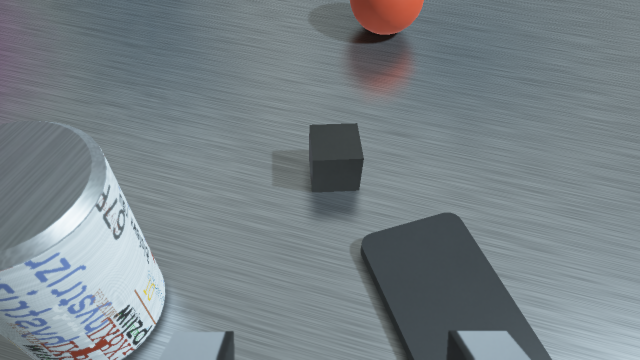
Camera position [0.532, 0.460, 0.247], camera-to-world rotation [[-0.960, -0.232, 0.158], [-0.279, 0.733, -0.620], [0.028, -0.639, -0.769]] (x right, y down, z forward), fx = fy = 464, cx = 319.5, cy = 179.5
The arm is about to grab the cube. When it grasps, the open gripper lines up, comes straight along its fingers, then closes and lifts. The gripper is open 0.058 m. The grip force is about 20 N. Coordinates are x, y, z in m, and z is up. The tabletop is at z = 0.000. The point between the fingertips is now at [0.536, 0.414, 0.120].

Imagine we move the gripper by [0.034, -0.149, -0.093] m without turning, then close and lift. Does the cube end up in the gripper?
Yes

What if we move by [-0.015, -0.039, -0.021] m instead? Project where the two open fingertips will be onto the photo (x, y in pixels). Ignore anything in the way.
[324, 274] and [486, 275]
